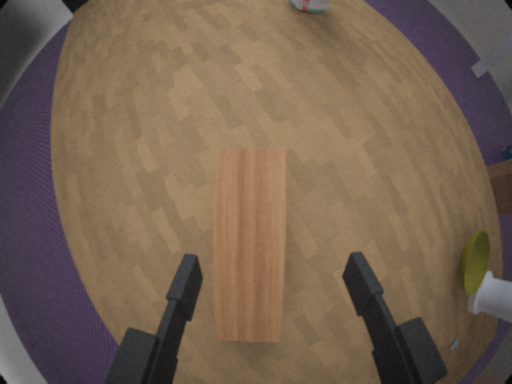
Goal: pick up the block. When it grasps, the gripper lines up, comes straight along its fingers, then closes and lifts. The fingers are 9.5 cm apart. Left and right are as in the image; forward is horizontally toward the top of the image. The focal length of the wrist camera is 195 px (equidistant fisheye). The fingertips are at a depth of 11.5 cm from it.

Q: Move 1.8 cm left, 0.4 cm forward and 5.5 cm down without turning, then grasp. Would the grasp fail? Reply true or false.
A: false
